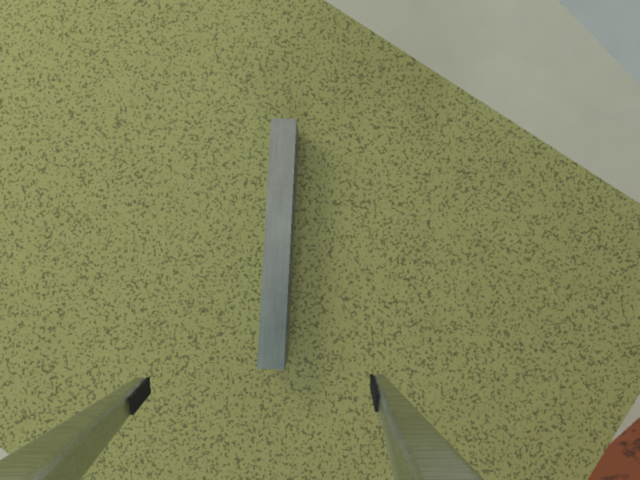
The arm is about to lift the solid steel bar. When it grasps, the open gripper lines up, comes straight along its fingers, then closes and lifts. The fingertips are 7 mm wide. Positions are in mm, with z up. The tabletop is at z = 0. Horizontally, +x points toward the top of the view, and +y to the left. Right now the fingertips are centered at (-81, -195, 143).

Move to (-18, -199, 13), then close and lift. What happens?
It's held firmly, and lifts cleanly.

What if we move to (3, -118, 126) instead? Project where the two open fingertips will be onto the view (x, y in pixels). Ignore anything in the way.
(16, 196) and (203, 192)

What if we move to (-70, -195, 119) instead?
(174, 349) and (364, 346)
